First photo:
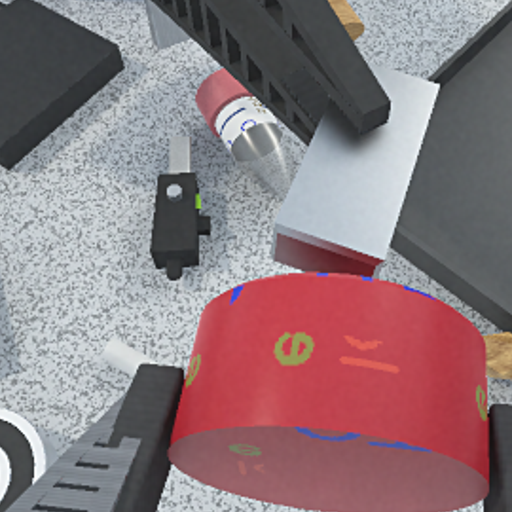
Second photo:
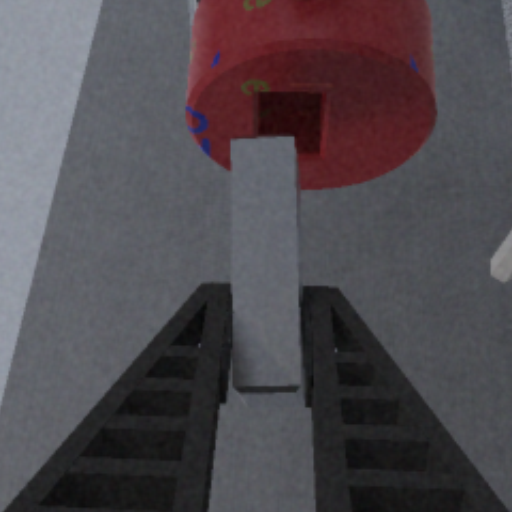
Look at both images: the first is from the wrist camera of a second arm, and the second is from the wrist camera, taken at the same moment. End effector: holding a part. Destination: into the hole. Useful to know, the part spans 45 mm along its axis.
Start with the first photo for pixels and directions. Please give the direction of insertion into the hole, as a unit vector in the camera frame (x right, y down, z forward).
[-0.10, 0.79, -0.60]
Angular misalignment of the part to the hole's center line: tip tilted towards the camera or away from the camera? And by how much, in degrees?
towards, 3 deg
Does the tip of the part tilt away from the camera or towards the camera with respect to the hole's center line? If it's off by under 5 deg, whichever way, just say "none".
none
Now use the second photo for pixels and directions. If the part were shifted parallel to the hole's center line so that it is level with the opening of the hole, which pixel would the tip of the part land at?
(268,111)
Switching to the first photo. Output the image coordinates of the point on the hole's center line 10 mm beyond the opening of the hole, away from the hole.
(351,275)
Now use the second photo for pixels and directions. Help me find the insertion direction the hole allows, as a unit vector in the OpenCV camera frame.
[0.06, -0.89, 0.45]
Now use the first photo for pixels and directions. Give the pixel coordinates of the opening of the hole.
(345,329)
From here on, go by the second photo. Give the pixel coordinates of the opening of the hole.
(290,127)
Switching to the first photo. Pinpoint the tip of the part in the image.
(323,263)
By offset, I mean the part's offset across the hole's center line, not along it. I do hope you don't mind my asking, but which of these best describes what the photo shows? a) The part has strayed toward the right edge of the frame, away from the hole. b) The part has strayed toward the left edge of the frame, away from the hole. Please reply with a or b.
b
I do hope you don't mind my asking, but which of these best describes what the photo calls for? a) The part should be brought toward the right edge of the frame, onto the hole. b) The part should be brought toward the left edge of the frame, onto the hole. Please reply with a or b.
a
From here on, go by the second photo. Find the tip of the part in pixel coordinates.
(266,153)
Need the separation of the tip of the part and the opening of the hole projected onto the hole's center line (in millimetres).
9.3 mm
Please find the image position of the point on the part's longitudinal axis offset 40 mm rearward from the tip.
(270,371)
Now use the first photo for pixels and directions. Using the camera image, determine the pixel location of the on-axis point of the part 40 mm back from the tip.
(384,102)
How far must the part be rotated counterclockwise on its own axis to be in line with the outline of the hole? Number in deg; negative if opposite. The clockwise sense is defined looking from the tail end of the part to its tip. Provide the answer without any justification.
-5
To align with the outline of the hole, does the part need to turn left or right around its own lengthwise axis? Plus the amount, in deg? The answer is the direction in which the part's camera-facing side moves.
left, 5 deg
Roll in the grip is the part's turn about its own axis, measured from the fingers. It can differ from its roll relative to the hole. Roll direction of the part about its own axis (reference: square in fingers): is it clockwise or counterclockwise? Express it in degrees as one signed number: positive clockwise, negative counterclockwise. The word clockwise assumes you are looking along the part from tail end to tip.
-5
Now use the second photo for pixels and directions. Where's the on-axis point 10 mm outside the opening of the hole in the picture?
(289,172)
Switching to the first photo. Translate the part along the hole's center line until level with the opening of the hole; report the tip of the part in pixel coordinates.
(316,315)
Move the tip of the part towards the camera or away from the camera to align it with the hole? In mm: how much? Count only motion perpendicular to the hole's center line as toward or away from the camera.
away, 4.1 mm
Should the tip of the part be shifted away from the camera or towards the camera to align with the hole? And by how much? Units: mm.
away, 4.1 mm
